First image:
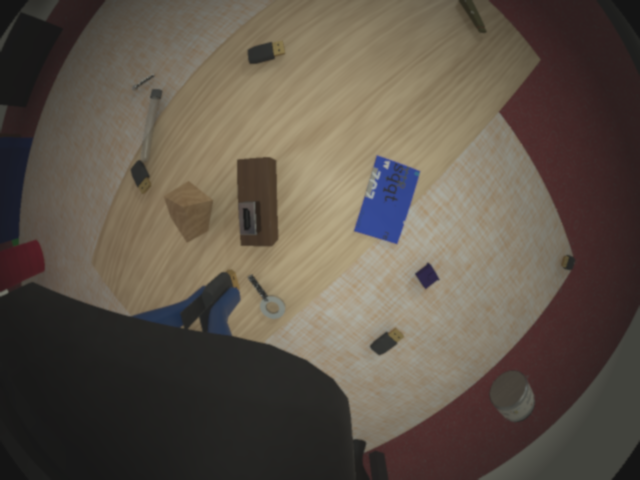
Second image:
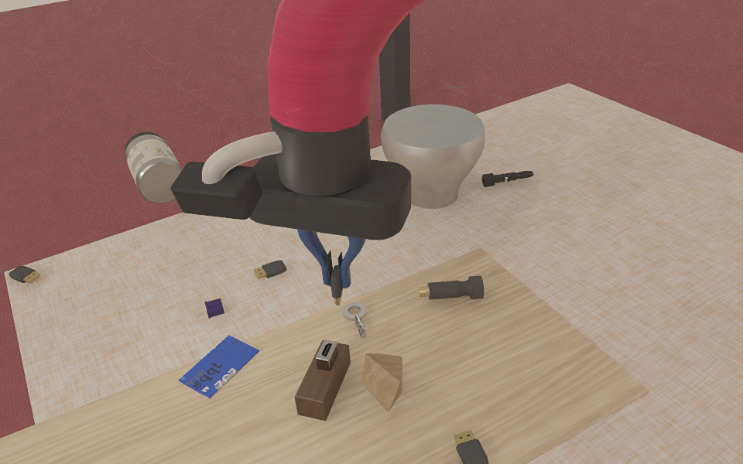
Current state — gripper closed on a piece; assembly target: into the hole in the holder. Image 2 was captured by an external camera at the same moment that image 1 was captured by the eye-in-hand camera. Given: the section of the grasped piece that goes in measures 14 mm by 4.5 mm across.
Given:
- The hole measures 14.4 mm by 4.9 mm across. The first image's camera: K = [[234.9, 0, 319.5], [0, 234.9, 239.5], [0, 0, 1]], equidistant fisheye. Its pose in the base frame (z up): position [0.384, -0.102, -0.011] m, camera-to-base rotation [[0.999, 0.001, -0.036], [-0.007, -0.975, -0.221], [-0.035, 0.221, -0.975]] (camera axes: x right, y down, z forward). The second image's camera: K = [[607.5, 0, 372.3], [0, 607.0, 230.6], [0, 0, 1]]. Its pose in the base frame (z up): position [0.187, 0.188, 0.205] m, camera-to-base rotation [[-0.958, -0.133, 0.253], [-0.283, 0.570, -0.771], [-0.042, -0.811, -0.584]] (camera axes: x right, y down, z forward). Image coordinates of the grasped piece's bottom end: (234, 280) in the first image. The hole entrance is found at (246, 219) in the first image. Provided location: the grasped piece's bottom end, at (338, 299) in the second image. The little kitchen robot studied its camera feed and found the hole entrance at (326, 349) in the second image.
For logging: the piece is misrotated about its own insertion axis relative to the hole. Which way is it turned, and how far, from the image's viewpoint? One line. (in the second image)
counterclockwise 8 degrees
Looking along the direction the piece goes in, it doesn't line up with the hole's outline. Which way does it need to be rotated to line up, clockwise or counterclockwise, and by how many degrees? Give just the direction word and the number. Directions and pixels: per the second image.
clockwise 8
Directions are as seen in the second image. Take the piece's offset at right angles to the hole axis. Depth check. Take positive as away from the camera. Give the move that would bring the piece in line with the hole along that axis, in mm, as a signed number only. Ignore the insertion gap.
-28.1
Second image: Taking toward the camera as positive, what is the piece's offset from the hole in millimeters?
-28.1 mm
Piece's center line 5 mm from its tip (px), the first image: (231, 284)
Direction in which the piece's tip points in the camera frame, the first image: [0.06, -0.24, 0.97]
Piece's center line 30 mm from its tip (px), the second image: (336, 271)
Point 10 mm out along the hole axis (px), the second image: (325, 340)
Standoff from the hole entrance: 25.9 mm
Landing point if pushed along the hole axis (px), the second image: (340, 322)
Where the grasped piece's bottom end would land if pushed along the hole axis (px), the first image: (248, 265)
